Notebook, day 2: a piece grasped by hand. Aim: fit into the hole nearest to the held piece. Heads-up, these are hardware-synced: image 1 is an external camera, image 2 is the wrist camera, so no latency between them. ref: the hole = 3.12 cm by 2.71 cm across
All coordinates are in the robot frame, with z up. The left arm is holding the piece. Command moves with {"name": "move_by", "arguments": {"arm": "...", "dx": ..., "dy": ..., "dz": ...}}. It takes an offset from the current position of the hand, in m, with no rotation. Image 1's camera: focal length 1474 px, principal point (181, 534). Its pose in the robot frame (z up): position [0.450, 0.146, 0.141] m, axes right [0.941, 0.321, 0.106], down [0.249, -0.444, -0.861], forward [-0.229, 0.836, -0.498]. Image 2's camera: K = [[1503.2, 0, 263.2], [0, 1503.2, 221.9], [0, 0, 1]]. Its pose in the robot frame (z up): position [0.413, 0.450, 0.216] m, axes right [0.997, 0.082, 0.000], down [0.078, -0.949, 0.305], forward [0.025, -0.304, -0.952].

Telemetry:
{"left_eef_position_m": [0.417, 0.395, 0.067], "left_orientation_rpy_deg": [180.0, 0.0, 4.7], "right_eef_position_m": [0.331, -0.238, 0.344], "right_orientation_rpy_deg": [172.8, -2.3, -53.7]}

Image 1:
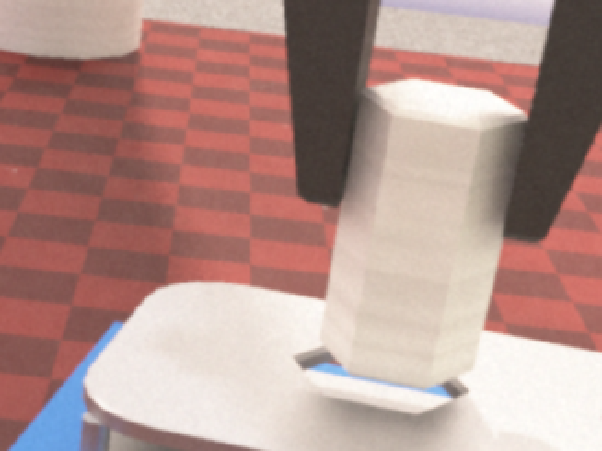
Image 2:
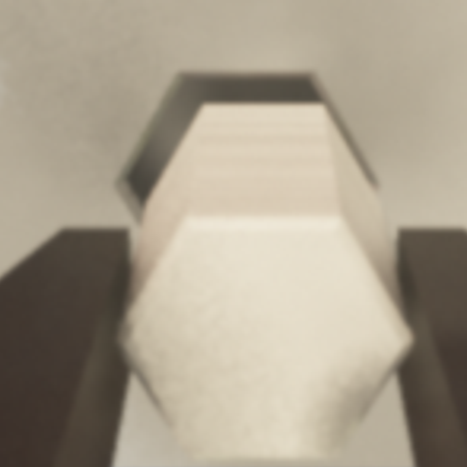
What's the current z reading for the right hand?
0.344 m
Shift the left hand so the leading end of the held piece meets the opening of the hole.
{"name": "move_by", "arguments": {"arm": "left", "dx": -0.002, "dy": 0.001, "dz": -0.004}}
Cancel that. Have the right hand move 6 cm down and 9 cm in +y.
{"name": "move_by", "arguments": {"arm": "right", "dx": 0.000, "dy": 0.090, "dz": -0.060}}
